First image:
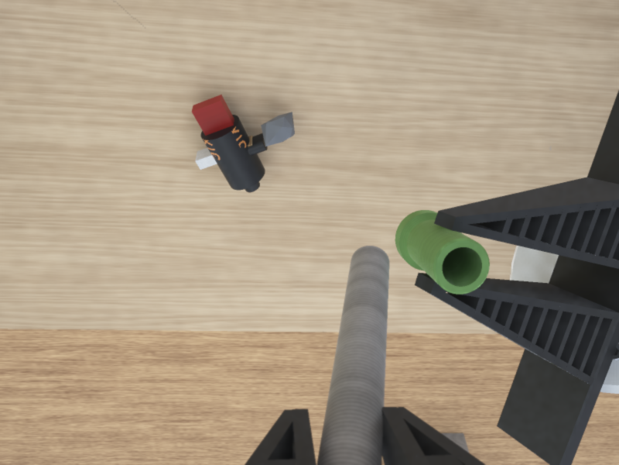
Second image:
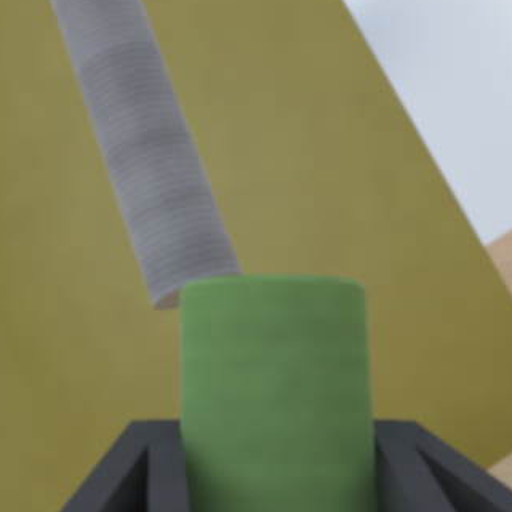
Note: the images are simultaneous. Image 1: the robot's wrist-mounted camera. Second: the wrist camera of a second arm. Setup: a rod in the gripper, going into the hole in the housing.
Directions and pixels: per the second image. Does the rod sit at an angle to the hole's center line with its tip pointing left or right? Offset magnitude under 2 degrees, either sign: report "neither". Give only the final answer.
right
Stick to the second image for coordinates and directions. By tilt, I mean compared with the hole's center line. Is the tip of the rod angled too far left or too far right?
Too far right
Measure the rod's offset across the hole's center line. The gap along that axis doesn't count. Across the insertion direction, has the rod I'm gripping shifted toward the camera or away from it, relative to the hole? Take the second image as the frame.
It has shifted away from the camera.
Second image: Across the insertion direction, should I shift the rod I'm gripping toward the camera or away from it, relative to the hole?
I should shift it toward the camera.
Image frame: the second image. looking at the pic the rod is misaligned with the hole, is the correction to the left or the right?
to the right
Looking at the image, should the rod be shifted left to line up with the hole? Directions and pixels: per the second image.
No
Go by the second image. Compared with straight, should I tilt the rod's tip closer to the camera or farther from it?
Farther from the camera.
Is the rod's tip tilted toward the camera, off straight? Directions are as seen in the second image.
Yes.
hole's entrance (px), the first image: (462, 266)
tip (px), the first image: (370, 262)
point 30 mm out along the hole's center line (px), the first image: (528, 316)
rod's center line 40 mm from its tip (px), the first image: (354, 409)
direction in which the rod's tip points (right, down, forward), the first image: [0.15, -0.44, 0.88]
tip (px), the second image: (198, 291)
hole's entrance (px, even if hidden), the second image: (272, 284)
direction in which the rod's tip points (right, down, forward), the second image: [0.32, 0.86, -0.40]
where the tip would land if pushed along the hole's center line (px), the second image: (198, 310)
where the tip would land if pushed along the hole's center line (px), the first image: (368, 260)
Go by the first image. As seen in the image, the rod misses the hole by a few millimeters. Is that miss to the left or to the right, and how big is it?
To the left, 19.1 mm
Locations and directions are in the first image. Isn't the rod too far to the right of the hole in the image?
No
